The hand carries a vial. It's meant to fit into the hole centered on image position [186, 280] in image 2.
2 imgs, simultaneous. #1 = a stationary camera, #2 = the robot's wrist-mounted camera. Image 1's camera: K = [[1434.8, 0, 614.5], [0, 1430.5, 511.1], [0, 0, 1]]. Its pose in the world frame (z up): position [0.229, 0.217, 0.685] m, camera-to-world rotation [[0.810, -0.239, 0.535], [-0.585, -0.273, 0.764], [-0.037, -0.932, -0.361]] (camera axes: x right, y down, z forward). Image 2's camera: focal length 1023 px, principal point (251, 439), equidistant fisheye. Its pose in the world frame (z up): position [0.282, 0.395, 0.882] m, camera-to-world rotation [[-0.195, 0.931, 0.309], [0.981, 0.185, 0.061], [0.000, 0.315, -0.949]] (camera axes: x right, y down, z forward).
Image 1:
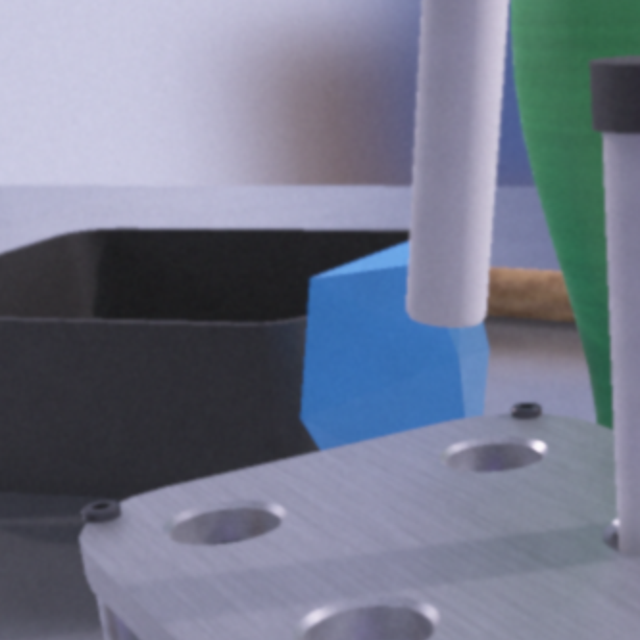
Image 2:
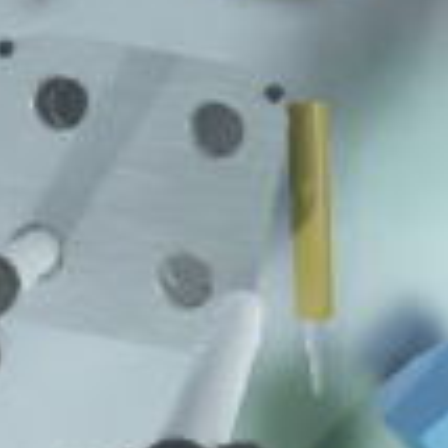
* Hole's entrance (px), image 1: (493, 453)
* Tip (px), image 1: (445, 318)
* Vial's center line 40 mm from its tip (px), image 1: (463, 37)
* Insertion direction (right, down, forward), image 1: [0.04, 0.93, 0.36]
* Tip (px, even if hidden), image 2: (242, 312)
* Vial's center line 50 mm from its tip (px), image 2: (214, 383)
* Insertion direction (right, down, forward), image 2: [0.00, -0.31, 0.95]
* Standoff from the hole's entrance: 0.017 m
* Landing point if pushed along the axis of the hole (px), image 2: (243, 300)
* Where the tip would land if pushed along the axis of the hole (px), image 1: (454, 426)
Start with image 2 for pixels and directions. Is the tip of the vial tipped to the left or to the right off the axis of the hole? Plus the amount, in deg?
Right, 6 degrees
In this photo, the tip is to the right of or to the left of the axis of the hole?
Right
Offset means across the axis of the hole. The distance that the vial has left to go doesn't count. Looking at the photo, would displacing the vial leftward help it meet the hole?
Yes
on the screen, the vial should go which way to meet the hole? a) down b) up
b
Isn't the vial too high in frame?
No
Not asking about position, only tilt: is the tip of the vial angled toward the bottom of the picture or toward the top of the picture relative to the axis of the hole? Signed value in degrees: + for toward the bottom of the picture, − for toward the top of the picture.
-5
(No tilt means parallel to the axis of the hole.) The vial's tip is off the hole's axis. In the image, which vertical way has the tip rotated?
Up
